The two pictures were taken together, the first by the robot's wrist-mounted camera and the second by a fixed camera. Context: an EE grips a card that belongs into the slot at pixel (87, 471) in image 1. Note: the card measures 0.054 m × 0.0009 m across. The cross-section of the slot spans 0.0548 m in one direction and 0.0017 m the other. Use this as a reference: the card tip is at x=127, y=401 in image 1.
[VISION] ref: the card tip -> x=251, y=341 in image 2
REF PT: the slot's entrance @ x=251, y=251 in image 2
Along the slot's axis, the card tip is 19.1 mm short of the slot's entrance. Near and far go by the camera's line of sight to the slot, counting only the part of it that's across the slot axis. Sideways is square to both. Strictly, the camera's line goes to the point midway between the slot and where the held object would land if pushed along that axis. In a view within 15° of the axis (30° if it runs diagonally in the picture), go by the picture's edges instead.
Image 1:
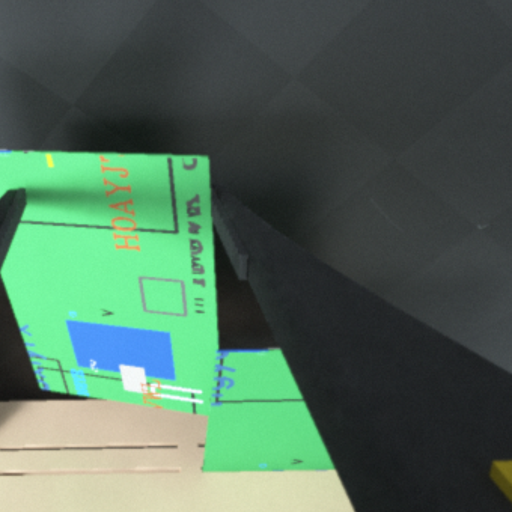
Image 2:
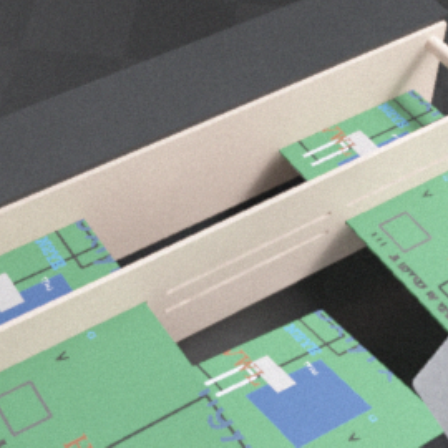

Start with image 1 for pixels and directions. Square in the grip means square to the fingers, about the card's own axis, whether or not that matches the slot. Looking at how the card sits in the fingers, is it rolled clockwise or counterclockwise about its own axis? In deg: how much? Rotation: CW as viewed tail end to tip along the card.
16° clockwise
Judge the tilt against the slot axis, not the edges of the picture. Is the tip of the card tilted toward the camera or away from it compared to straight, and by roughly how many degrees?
Away from the camera, 2°
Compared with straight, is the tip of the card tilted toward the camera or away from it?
The tip is tilted 2° away from the camera.
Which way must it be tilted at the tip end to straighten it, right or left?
left
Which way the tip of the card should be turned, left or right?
It should be turned to the left.
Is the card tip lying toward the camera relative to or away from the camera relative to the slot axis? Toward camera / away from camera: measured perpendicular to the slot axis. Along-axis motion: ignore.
Away
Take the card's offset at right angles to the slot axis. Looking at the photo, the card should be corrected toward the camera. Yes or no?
Yes
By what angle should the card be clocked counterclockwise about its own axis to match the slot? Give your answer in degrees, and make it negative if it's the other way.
16
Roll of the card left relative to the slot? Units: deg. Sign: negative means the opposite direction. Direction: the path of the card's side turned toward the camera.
16
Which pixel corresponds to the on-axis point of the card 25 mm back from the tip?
x=115, y=345
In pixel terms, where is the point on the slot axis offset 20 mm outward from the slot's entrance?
x=83, y=430
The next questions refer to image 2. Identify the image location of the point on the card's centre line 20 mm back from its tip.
x=302, y=390
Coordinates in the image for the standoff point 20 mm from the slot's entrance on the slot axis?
x=293, y=301
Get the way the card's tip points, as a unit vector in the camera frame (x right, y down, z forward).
[-0.63, -0.49, 0.60]
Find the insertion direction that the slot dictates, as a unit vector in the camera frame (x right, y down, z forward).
[-0.53, -0.56, 0.63]
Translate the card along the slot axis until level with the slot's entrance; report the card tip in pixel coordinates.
x=212, y=292
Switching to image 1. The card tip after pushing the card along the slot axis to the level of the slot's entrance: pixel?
x=127, y=440
